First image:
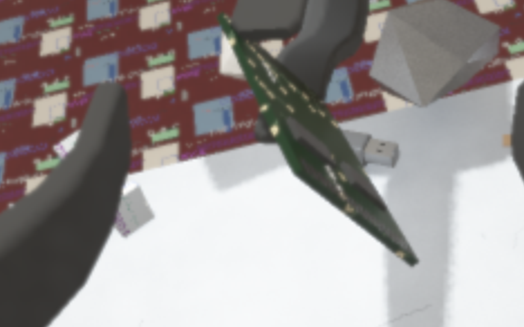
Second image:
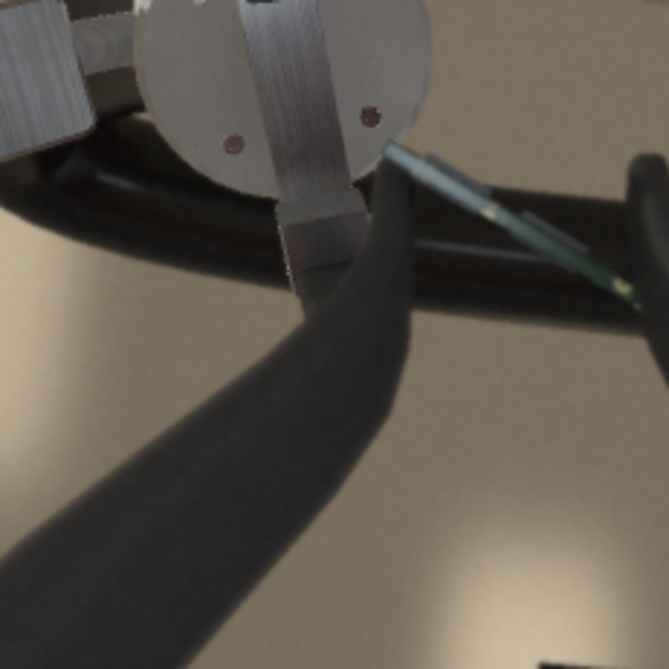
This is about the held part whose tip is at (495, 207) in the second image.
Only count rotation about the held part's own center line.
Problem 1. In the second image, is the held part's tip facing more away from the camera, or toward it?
Away
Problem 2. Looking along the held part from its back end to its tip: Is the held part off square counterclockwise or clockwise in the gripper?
Clockwise
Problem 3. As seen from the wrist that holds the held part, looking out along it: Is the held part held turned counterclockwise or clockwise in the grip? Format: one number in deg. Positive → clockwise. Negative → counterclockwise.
31.7
